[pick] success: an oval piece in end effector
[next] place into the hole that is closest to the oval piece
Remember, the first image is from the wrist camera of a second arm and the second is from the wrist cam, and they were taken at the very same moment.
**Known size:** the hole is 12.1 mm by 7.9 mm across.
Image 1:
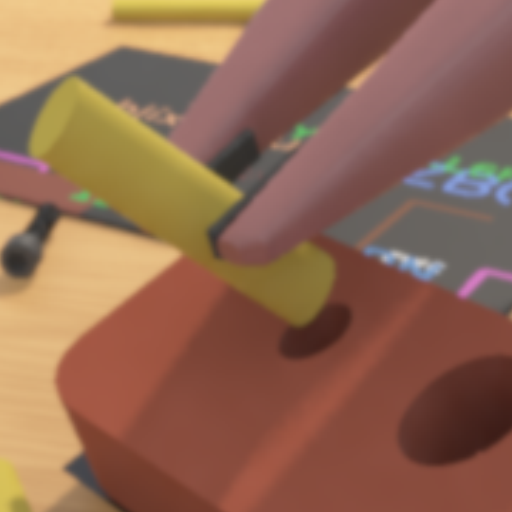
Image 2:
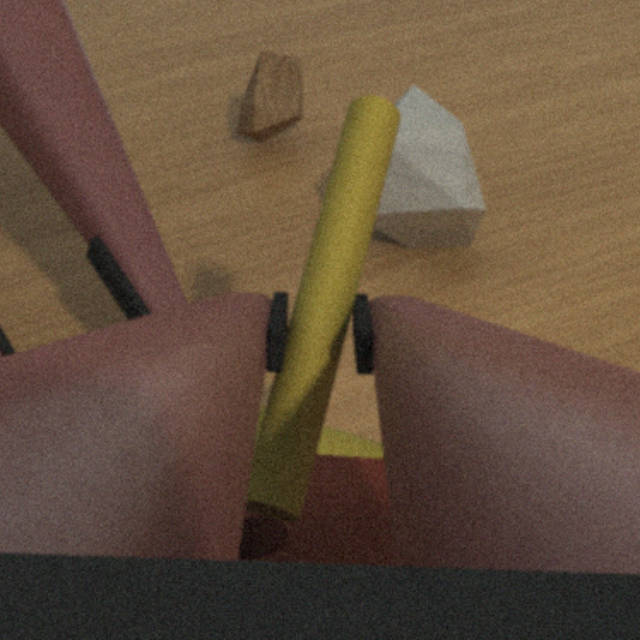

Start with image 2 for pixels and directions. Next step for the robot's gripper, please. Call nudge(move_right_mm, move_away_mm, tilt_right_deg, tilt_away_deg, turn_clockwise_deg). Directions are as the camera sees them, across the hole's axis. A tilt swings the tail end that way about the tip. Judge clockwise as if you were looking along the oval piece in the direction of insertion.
nudge(-1.9, 3.2, -15, -27, 7)
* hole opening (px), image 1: (315, 330)
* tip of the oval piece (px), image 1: (311, 290)
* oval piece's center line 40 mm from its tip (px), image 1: (96, 145)
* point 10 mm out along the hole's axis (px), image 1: (299, 275)
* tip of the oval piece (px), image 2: (269, 511)
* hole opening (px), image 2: (251, 536)
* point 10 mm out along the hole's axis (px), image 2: (252, 442)
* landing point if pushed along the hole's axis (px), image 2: (269, 549)
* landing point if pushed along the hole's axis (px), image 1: (317, 311)
